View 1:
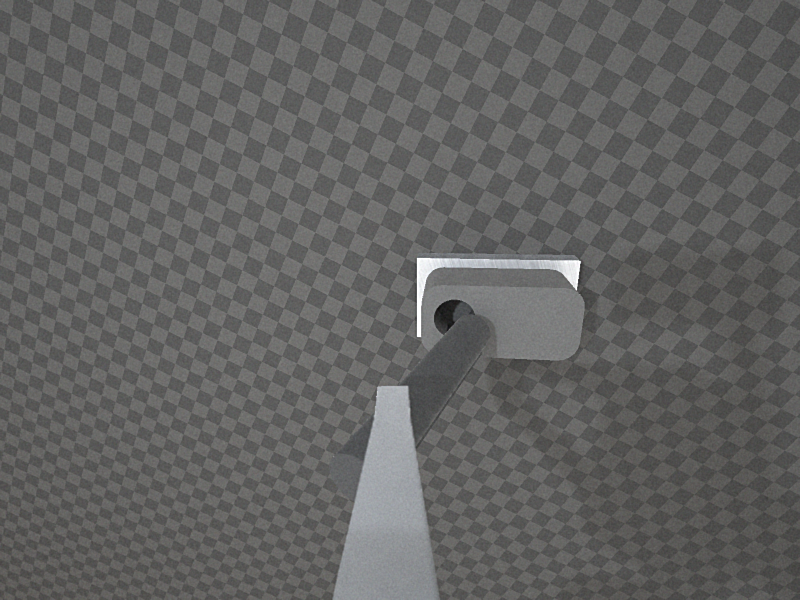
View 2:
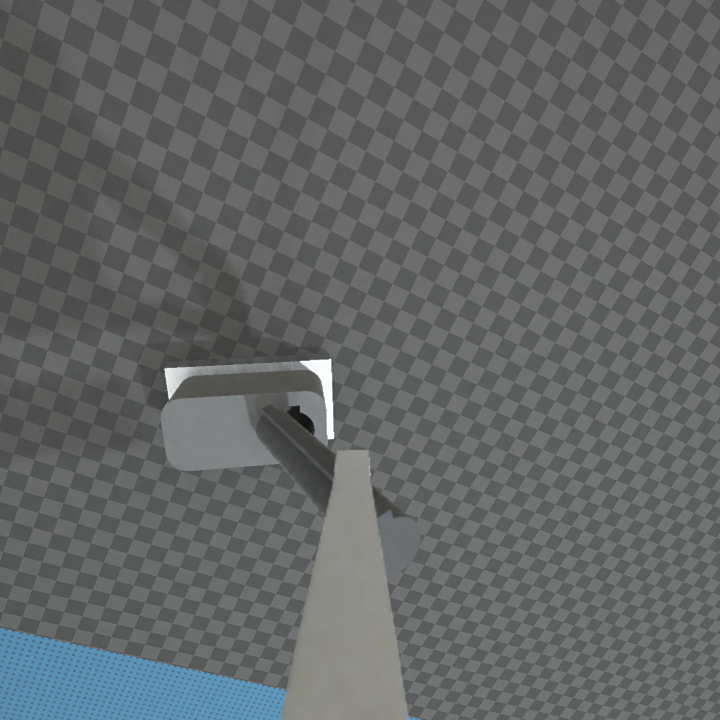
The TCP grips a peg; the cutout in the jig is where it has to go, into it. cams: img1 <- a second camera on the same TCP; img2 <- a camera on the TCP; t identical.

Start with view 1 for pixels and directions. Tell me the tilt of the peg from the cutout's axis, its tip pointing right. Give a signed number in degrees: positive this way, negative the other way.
21.3
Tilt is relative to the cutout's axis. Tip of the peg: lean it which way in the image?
Left
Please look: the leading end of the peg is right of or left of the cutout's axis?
Right
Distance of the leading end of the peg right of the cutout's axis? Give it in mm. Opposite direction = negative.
8
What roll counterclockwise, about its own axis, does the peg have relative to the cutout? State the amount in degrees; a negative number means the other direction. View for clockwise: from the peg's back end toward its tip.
15.9
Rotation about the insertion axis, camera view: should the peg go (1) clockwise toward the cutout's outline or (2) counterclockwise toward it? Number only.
1
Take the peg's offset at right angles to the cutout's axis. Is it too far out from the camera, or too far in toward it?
Too far out from the camera, 5 mm.
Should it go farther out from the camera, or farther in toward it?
Farther in toward the camera, 5 mm.
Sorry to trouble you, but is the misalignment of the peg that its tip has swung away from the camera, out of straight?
No
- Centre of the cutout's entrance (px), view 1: (454, 319)
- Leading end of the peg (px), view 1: (472, 331)
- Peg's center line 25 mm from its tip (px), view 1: (453, 355)
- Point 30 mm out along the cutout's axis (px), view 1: (454, 345)
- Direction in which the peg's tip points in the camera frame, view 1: [0.47, -0.36, 0.81]
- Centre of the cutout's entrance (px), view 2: (293, 430)
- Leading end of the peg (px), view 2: (274, 427)
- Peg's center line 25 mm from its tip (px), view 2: (293, 446)
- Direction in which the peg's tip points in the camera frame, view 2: [-0.48, -0.19, 0.85]
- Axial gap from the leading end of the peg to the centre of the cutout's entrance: 5 mm
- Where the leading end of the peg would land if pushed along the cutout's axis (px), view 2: (275, 423)
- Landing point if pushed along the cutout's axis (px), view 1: (472, 327)
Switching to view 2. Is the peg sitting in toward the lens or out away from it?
in
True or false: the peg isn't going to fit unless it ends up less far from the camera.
False
